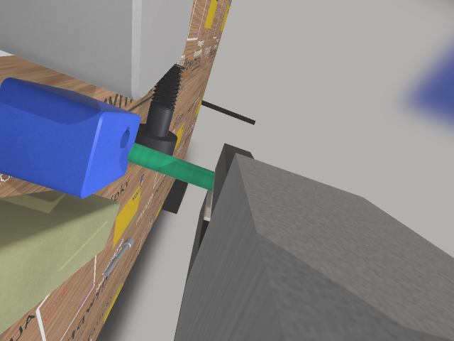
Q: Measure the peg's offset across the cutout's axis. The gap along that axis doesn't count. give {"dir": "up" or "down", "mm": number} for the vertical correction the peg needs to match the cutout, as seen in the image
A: {"dir": "up", "mm": 5.1}
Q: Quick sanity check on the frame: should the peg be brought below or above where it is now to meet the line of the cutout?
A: Above
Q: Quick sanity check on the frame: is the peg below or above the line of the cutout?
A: Below
